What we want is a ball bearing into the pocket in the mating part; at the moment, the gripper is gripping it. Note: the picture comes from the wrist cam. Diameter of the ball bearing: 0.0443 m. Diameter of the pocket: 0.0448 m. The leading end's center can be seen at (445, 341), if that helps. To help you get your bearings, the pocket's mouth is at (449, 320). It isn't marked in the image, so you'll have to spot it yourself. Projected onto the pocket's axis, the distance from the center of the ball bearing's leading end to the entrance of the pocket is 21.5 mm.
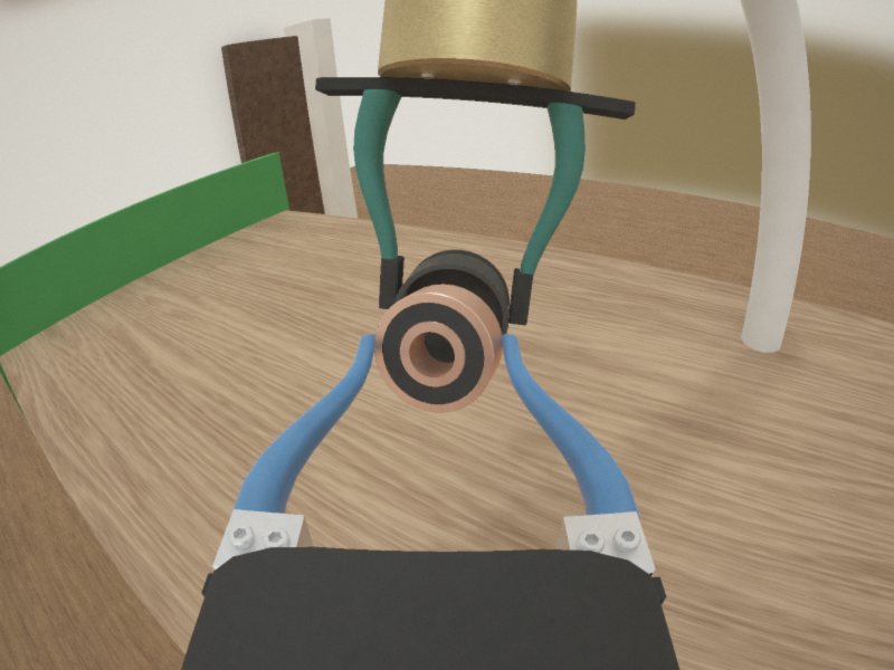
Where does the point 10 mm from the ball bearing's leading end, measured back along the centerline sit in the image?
(437, 349)
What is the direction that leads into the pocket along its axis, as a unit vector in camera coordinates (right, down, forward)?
[0.13, -0.37, 0.92]
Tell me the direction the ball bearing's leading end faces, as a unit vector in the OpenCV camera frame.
[0.28, -0.26, 0.92]
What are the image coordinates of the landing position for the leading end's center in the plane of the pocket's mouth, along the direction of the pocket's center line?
(452, 322)
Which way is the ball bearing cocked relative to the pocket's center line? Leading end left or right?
Right
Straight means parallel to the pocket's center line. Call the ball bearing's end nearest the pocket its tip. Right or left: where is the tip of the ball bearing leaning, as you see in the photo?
right
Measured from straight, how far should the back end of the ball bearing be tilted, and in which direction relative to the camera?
3°, away from the camera
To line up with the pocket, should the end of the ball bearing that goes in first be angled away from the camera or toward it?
toward
